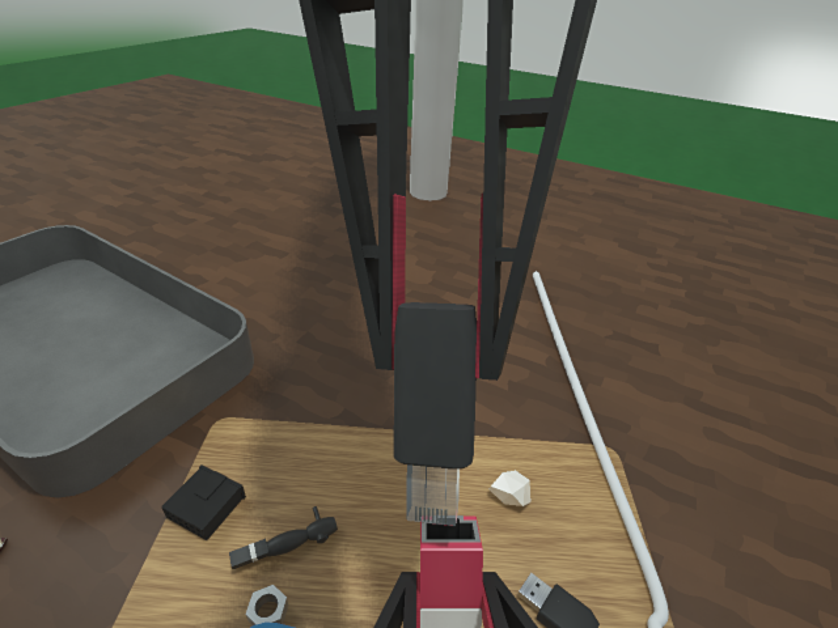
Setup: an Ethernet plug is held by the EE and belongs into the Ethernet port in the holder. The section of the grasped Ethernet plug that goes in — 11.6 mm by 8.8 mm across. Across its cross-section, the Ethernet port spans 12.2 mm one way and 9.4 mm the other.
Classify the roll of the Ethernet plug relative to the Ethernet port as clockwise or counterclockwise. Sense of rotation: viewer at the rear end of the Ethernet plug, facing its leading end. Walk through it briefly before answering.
Across its leading end, its midline runs from [409, 513] to [456, 519]
Matched to the Ethernet port, that would run from [408, 516] to [456, 516]
So it's rolled about 10° clockwise
Answer: Clockwise

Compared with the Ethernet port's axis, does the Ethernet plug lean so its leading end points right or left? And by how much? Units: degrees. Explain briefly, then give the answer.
Leading end at [432, 516]
50 mm back along its center line: [437, 309]
If it were straight, that would be at [433, 310]
The difference has a component of 3.2 px right
At about 4.46 px/mm, that's 3.2 / 4.46 = 0.7 mm
Its rear end leans asin(0.7 / 50) = 1° that way, so its leading end points left
Answer: 1° left

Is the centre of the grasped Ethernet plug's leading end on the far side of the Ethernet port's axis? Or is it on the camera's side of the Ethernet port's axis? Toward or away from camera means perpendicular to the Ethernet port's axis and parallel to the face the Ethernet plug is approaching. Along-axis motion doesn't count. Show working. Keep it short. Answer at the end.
Leading end at [432, 516], Ethernet port at [449, 531]
Gap along the axis ≈ 8.0 mm
Pushed straight in, it lands at [432, 546]
Its miss has a component of 16.2 px towards the camera
Scale that way ≈ 2.43 px/mm
Offset = 16.2 / 2.43 = 6.7 mm
Answer: Camera's side

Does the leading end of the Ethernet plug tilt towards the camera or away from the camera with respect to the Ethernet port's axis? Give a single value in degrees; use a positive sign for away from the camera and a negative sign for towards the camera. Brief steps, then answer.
If it were straight, the Ethernet plug would be seen about 59° from end-on
It's seen about 60° from end-on
Its rear end leans 60 - 59 = 1° away from the camera, so its leading end points towards the camera
Answer: -1

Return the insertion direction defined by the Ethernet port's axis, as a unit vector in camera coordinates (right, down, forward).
[0.00, 0.99, 0.16]

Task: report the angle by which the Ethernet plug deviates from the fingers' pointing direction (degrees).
0

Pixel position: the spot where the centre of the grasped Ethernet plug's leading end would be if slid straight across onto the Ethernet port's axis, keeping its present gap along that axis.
[450, 502]
